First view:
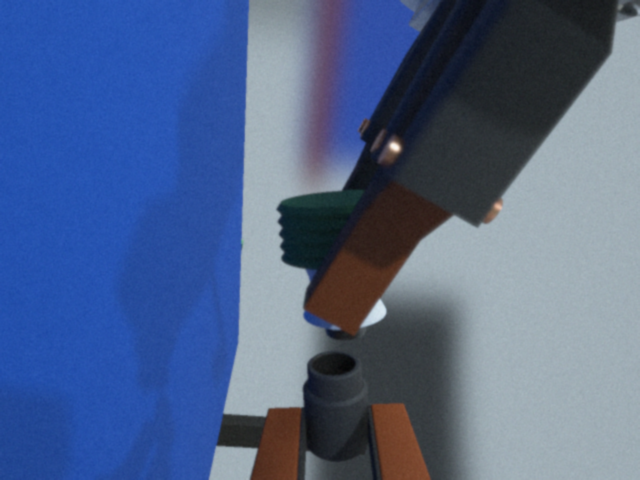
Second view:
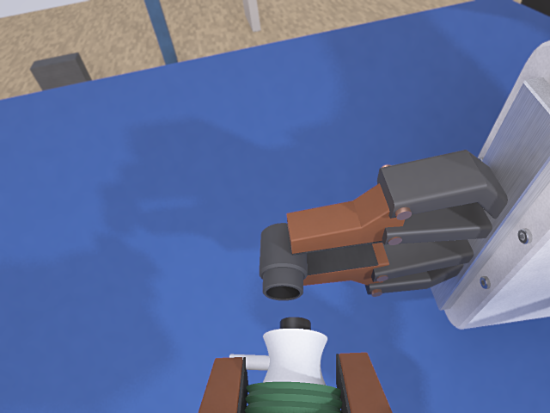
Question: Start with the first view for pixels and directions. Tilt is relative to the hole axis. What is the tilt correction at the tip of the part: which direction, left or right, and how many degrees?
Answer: Left, 2°

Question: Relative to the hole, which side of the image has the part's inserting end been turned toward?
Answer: Right

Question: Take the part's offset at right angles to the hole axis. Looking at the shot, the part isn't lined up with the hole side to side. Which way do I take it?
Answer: Left

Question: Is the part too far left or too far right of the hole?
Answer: right

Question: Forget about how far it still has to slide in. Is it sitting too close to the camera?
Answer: Yes

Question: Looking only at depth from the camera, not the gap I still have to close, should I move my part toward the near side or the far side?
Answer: Toward the far side.

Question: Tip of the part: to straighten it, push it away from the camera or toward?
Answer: Away

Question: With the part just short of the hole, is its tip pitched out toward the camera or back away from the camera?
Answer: Out toward the camera

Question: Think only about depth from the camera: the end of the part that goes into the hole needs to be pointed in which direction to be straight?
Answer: Away from the camera
